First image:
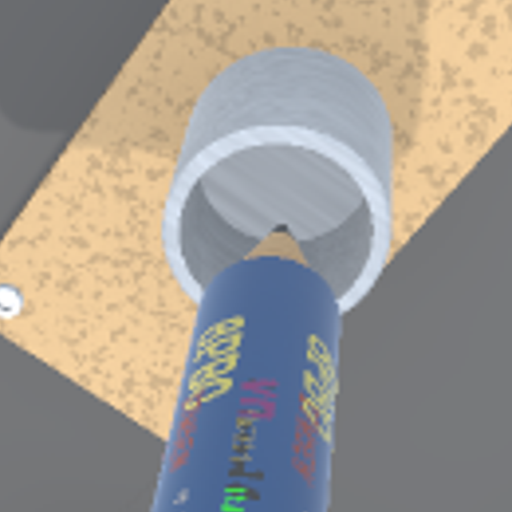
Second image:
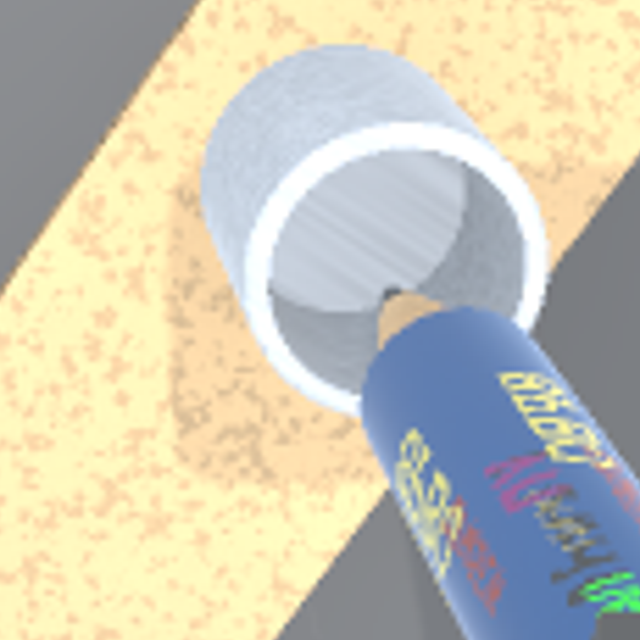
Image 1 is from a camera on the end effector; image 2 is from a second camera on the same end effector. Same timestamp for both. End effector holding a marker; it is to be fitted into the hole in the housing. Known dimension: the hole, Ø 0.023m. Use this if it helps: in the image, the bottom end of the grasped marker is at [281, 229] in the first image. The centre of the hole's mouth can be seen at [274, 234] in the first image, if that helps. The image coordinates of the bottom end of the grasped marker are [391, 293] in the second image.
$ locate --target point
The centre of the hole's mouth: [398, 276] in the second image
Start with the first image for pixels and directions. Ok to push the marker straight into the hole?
Yes. It's lined up and straight, so slide it straight in.
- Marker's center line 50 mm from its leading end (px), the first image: [249, 447]
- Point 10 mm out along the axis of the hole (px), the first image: [269, 270]
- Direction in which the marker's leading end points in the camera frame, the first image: [0.22, -0.53, 0.82]
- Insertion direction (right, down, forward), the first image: [0.22, -0.54, 0.81]
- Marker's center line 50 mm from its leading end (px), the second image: [546, 546]
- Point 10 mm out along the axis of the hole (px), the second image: [423, 316]
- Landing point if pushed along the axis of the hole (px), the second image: [388, 289]
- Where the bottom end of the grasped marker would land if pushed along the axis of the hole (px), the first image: [282, 225]
